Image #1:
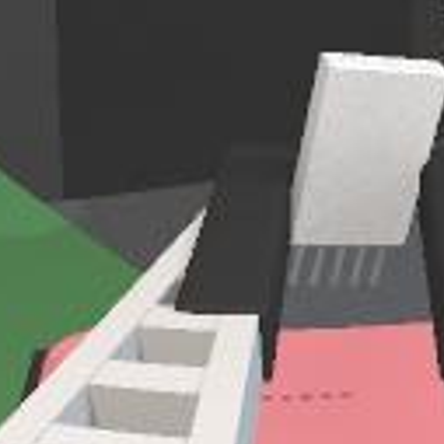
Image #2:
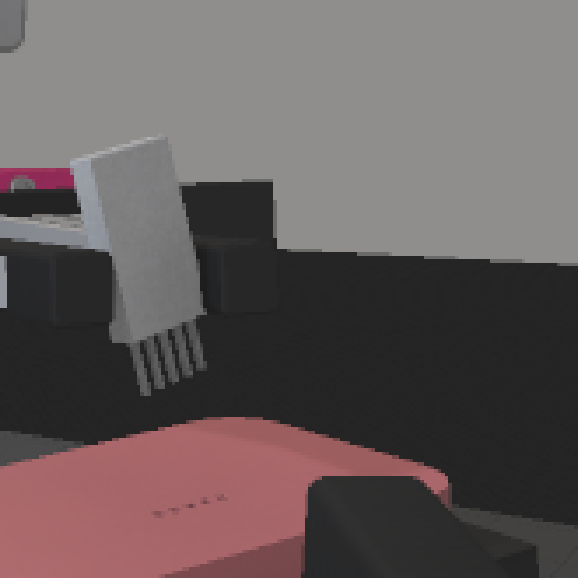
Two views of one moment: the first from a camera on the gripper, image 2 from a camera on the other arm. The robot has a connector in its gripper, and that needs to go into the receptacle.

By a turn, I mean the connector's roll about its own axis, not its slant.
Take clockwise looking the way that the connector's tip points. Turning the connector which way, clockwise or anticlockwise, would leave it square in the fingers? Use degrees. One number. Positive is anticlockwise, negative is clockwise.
-17

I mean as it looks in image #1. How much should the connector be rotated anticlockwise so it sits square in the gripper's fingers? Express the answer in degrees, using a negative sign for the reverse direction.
-17

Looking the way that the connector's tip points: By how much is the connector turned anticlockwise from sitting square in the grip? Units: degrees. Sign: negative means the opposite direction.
17
